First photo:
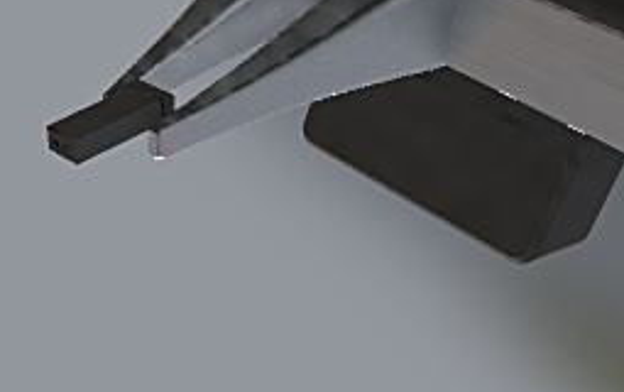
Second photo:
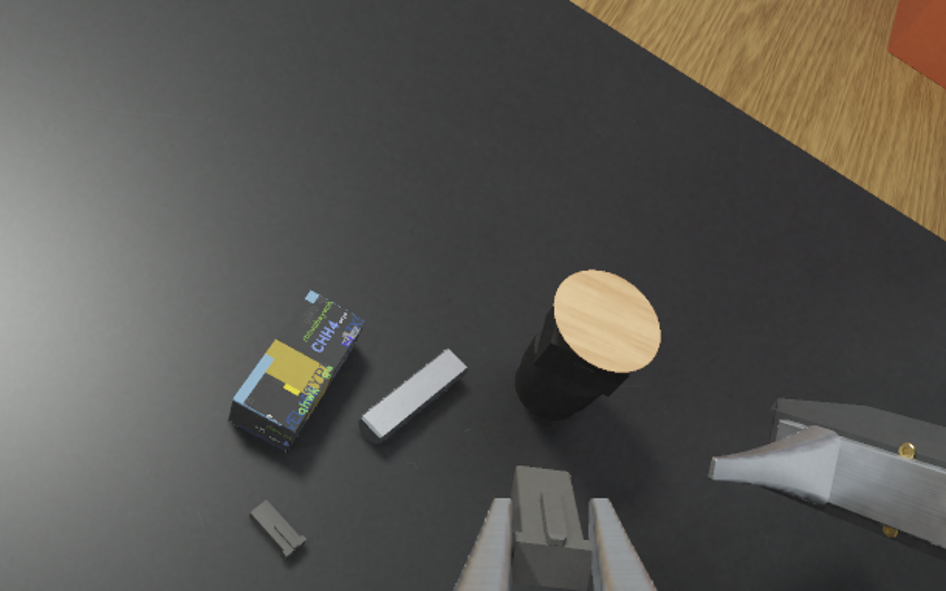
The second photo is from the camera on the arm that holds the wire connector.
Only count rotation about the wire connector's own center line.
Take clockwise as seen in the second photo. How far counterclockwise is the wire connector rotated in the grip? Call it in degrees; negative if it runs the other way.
-10
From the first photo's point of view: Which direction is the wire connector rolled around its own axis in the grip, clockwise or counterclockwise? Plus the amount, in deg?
10° counterclockwise
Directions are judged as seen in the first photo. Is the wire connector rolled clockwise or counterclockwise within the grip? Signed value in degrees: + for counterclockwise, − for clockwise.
10
